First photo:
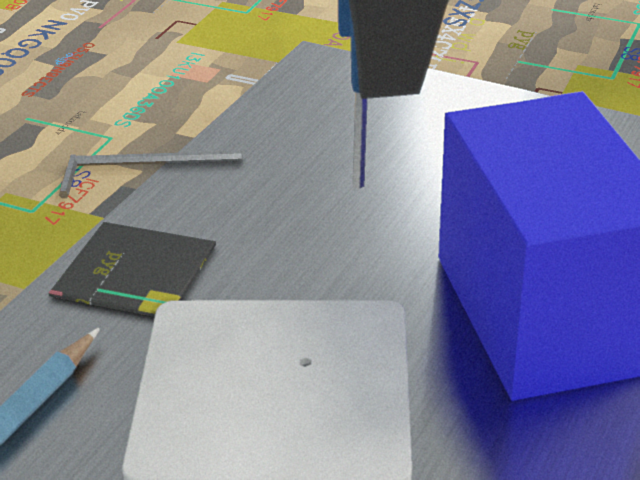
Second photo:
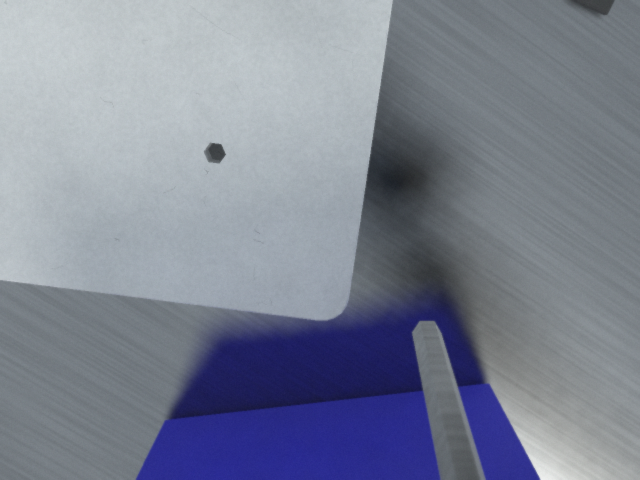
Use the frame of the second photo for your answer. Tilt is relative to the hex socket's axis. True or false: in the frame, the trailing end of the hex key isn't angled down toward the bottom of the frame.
False
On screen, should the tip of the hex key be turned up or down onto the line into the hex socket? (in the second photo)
down
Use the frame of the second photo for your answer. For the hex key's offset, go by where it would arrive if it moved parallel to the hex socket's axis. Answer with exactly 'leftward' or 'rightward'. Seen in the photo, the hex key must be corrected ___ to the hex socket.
leftward
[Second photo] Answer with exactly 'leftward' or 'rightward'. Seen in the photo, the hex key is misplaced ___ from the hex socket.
rightward
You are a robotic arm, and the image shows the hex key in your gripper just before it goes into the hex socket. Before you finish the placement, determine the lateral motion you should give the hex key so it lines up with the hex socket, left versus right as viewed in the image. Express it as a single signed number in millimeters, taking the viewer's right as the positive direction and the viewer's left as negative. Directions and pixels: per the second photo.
-34.8 mm
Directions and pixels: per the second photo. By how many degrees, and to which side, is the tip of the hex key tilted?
3° to the right
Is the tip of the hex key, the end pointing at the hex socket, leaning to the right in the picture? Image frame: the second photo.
Yes
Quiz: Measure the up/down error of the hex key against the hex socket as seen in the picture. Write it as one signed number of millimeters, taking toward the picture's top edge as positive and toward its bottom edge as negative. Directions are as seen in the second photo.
-20.6 mm
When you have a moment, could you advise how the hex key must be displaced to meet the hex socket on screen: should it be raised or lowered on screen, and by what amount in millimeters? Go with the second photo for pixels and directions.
Raised, 20.6 mm
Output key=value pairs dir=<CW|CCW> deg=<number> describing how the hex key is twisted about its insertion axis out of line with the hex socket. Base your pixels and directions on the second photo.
dir=CCW deg=7
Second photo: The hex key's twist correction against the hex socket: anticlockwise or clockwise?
The twist correction is clockwise.
